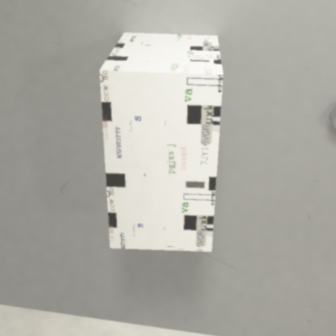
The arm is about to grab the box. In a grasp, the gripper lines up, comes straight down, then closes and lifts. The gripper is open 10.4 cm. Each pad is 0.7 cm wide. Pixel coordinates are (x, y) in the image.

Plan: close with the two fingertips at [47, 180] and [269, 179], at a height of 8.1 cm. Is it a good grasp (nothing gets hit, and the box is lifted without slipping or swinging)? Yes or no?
No
